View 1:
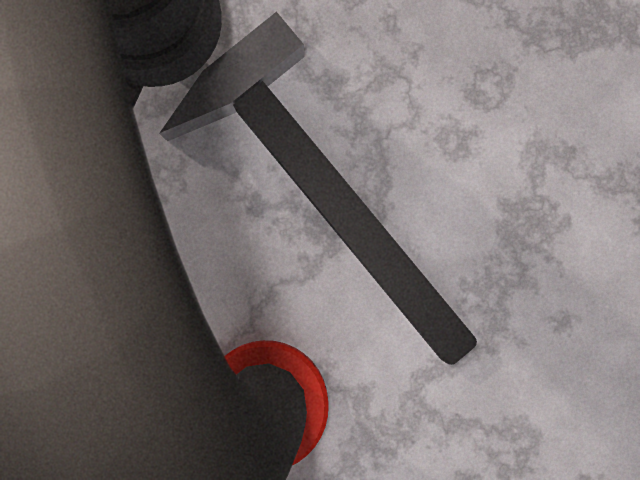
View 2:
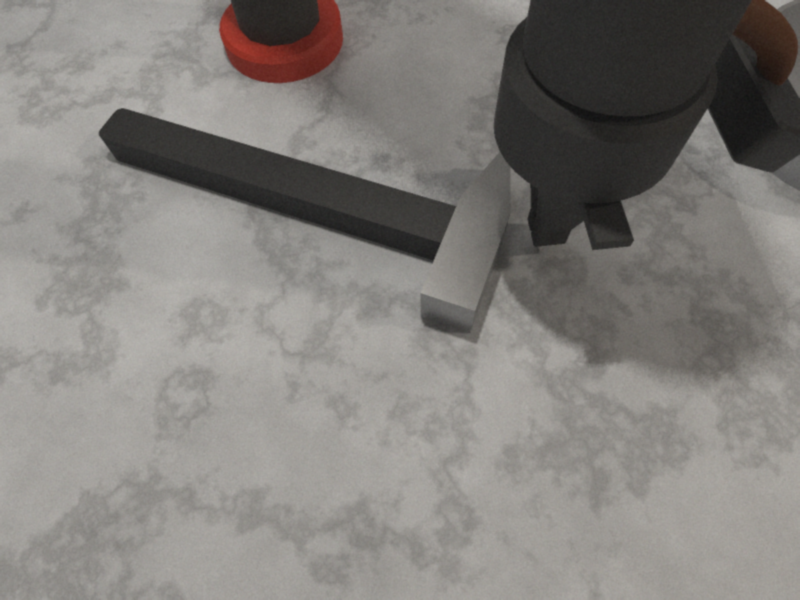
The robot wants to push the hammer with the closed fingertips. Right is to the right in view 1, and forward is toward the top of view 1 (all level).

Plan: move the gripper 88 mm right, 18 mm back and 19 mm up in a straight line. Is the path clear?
No
